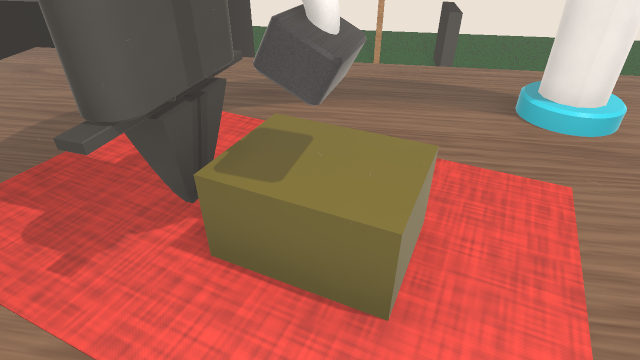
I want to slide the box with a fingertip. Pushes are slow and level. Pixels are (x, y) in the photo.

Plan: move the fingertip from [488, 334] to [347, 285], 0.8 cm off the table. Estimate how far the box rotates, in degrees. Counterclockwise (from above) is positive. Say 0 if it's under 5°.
-9
